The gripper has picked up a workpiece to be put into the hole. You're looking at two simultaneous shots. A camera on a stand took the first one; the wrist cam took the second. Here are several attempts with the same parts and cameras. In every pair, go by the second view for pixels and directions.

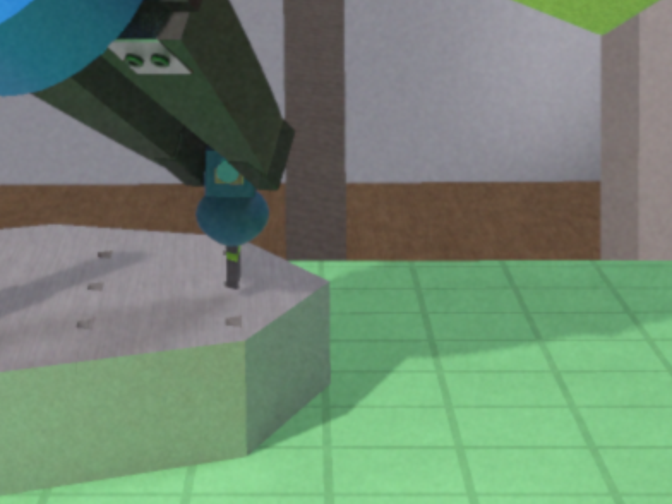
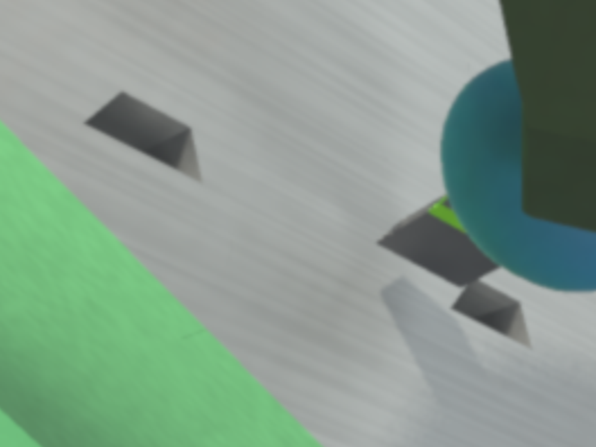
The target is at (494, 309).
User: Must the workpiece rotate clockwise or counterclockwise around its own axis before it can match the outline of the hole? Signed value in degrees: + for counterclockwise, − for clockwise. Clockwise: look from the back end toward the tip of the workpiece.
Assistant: 7

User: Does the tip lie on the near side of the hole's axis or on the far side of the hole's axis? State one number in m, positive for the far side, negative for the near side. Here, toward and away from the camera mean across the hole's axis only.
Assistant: -0.0117

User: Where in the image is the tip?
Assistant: (421, 251)

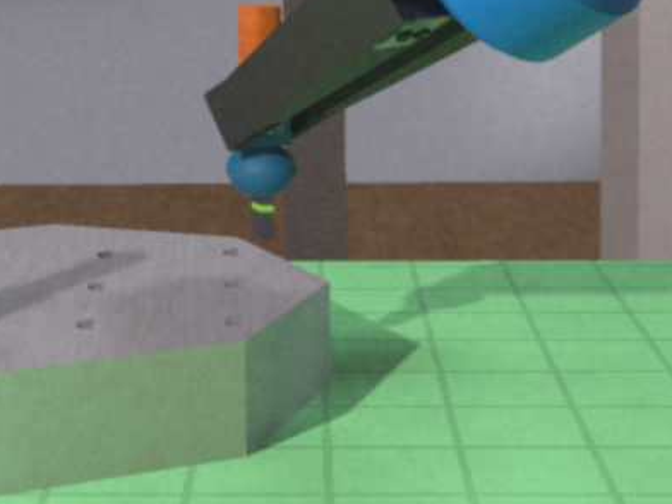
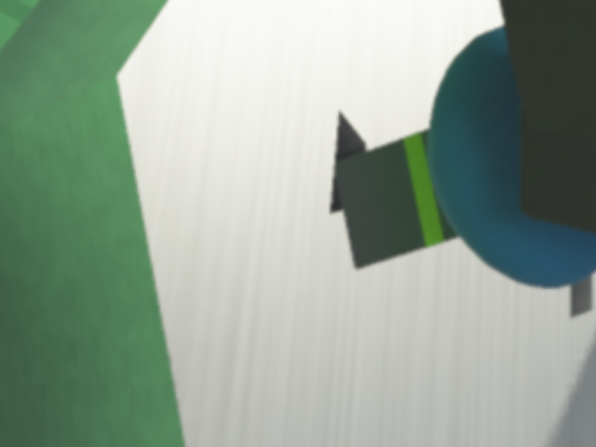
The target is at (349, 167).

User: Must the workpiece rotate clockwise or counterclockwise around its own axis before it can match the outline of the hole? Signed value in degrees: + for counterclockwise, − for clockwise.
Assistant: -22

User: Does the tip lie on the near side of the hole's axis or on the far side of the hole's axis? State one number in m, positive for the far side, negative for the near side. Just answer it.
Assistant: -0.0146

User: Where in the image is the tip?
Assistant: (355, 215)
